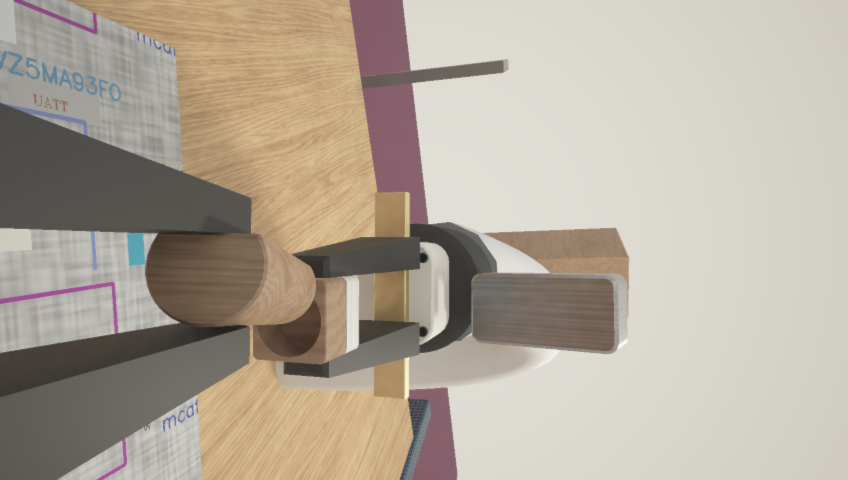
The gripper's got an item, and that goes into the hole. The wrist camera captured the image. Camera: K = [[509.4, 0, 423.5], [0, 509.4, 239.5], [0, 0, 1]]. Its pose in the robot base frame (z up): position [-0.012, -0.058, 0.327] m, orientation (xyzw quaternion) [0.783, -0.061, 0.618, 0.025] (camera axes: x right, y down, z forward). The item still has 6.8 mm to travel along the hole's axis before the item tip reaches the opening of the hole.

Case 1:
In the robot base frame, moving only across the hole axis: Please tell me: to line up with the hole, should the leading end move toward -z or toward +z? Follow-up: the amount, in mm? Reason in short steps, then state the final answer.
Move toward the bottom of the picture ≈ 10.0 mm, along [-0.15, -0.98, 0.16]
Move away from the viewer ≈ 3.0 mm, along [0.01, -0.17, -0.99]
z: 10.0 × 0.16 + 3.0 × -0.99 = -1.4 mm
So: -z, 1.4 mm
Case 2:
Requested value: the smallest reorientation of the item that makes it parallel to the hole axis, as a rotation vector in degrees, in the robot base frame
[-3, -19, 7]
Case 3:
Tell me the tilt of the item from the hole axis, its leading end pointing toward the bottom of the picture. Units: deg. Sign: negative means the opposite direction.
4
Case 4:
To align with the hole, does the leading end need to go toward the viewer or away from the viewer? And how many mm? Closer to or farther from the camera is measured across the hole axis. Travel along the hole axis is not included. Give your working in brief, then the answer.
Leading end at (278, 286), hole at (288, 320)
Gap along the axis ≈ 6.8 mm
Pushed straight in, it lands at (291, 285)
Its miss has a component of 9.3 px toward the viewer
Scale that way ≈ 3.06 px/mm
Offset = 9.3 / 3.06 = 3.0 mm
So: away, 3.0 mm
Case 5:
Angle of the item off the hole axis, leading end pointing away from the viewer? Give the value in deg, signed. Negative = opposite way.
20
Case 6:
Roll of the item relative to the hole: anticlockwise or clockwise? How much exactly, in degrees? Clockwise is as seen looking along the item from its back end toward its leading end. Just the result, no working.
0°
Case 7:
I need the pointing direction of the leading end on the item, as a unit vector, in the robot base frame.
[0.92, -0.26, -0.30]
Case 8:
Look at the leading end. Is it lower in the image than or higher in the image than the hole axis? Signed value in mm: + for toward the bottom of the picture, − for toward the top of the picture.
-10.0
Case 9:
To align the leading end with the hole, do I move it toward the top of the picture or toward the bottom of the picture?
down
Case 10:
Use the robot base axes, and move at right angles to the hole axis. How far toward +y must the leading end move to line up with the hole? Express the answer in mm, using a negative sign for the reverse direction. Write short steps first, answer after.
Move toward the bottom of the picture ≈ 10.0 mm, along [-0.15, -0.98, 0.16]
Move away from the viewer ≈ 3.0 mm, along [0.01, -0.17, -0.99]
y: 10.0 × -0.98 + 3.0 × -0.17 = -10.3 mm
So: -10.3
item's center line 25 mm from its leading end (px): (254, 279)
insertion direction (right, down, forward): [0.27, 0.02, 0.96]
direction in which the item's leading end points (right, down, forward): [-0.06, 0.15, 0.99]
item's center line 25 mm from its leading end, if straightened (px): (219, 294)
